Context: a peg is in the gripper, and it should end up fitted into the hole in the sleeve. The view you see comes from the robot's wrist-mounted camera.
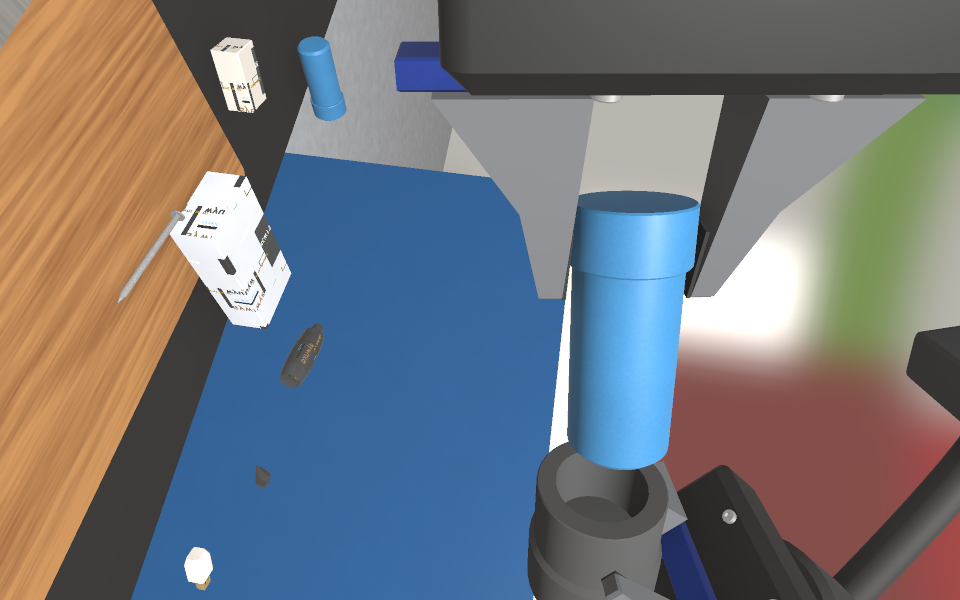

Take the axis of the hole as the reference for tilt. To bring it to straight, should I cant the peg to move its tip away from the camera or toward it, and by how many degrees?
Tip away from the camera, 9°
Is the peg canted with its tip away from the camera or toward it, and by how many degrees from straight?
Tip toward the camera, 9°
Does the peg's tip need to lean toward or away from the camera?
It needs to lean away from the camera.
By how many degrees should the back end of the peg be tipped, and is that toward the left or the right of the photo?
4°, toward the right.
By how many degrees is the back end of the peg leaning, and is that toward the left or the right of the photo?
4°, toward the left.
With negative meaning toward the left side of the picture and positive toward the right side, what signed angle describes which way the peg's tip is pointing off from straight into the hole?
+4°
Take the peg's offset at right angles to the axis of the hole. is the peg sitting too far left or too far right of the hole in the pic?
too far right
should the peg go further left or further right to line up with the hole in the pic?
further left
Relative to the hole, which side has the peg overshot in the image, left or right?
Right
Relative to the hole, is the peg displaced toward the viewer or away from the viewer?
Toward the viewer
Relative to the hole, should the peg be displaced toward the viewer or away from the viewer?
Away from the viewer
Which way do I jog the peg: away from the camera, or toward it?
away
